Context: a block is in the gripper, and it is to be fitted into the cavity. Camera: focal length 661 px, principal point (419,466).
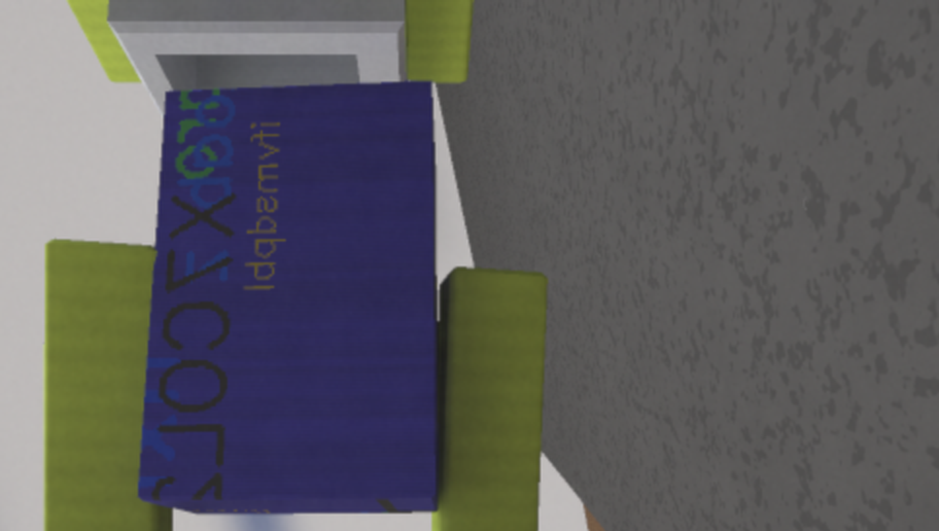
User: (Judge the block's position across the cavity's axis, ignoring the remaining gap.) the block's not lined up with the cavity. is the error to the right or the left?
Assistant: to the right
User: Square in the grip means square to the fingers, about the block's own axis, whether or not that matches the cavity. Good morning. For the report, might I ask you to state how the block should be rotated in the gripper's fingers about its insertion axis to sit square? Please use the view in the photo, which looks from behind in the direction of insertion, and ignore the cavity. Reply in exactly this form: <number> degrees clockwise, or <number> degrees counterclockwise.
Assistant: 11.5 degrees clockwise
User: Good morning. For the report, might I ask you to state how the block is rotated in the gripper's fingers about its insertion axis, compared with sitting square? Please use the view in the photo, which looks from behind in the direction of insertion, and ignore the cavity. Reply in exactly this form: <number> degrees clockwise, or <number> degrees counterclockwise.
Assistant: 11.5 degrees counterclockwise
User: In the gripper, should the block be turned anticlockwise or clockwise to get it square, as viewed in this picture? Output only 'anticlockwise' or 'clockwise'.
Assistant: clockwise
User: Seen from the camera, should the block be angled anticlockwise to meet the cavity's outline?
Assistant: No
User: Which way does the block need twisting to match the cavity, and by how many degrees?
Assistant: Clockwise, 2.9°
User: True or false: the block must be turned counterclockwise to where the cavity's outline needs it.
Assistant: False
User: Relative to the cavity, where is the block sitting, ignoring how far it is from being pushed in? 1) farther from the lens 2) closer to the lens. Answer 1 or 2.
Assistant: 2
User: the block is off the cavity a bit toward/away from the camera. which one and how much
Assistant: toward, 28 mm
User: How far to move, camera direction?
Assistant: 28 mm away from the camera.
